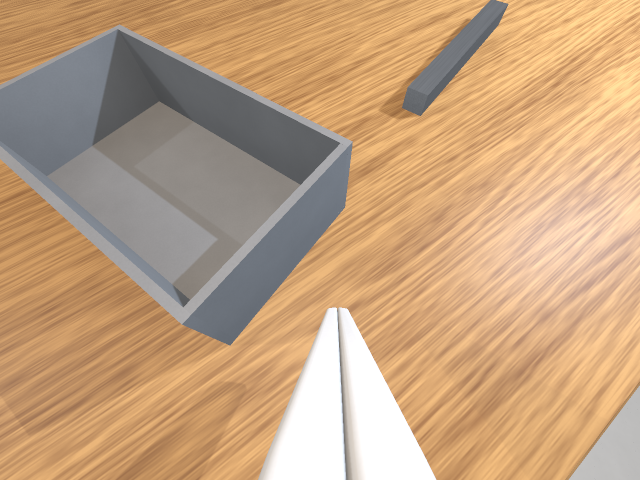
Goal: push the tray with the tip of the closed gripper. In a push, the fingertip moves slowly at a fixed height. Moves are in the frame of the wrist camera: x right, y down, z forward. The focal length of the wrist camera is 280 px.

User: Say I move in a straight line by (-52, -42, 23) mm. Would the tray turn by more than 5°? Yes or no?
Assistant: No
